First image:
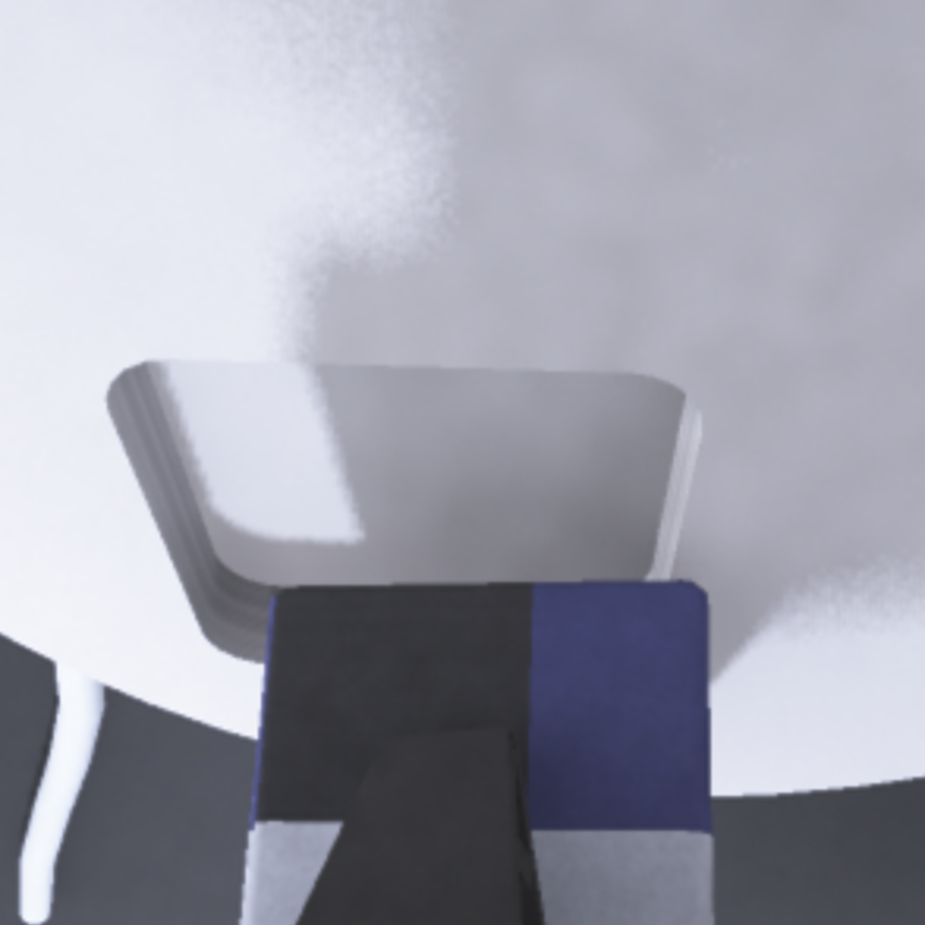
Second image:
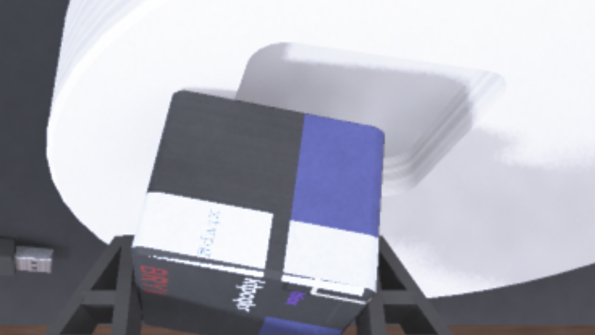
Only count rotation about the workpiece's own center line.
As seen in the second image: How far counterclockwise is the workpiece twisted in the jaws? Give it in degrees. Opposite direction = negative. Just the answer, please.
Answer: -6

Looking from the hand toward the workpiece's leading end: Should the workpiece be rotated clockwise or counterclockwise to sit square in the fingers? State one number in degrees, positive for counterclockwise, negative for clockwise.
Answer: 6
